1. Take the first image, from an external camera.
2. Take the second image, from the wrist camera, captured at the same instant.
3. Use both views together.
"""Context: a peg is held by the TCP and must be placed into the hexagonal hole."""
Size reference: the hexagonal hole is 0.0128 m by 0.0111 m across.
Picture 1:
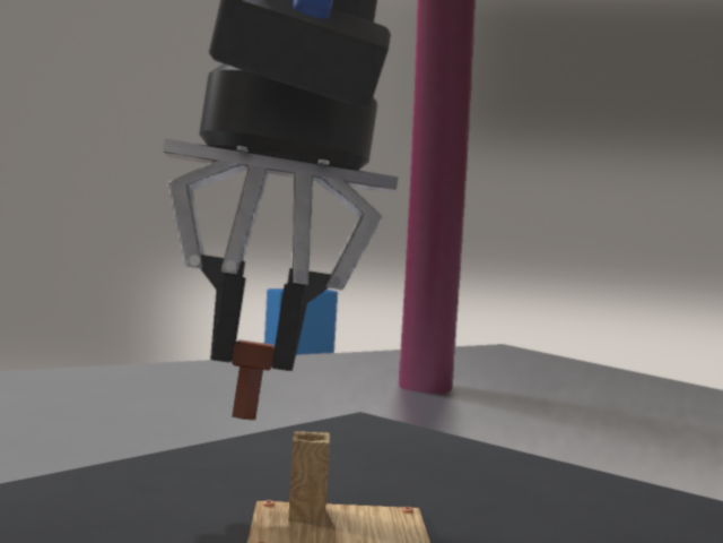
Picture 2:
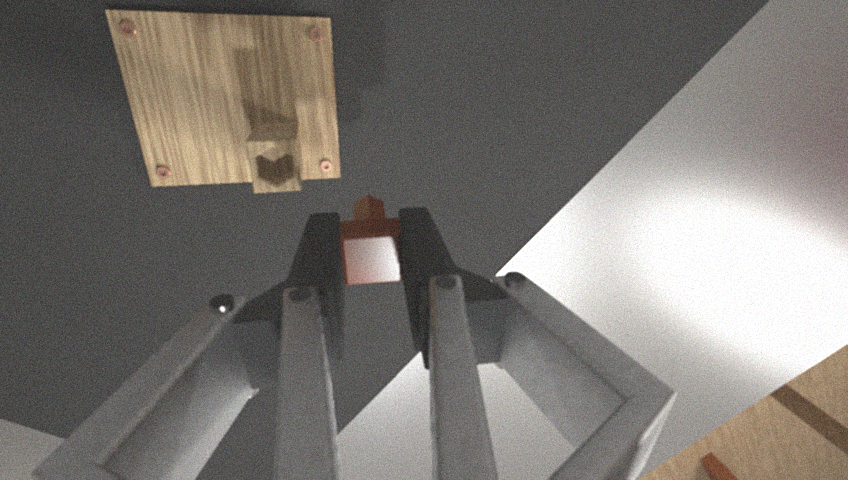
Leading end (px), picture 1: [244, 417]
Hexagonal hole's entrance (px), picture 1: [311, 436]
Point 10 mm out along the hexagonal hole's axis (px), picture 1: [313, 413]
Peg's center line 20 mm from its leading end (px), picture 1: [250, 372]
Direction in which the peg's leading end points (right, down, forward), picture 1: [-0.15, 0.99, -0.02]
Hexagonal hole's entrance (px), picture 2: [274, 166]
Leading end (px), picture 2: [369, 209]
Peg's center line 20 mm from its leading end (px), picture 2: [371, 238]
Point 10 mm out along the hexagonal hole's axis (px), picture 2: [272, 175]
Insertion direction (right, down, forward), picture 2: [-0.23, -0.42, 0.88]
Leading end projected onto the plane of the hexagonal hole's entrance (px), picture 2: [368, 206]
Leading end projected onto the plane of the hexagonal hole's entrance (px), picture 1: [243, 424]
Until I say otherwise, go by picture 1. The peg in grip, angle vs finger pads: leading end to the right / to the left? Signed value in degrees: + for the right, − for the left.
0
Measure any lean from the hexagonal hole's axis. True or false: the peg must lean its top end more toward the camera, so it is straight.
True
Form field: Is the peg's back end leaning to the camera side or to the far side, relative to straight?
The back end leans 5° to the far side.
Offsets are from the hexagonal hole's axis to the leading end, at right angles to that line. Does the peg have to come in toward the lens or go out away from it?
in
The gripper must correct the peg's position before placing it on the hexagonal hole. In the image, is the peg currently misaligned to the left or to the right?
To the left
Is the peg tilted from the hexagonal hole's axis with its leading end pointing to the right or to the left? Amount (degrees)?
Left, 5°
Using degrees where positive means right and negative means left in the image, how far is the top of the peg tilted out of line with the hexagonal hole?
5°
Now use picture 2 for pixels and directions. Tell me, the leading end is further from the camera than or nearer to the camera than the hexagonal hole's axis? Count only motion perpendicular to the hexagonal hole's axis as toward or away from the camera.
Further
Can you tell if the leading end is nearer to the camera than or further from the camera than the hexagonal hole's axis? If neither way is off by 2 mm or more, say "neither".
Further
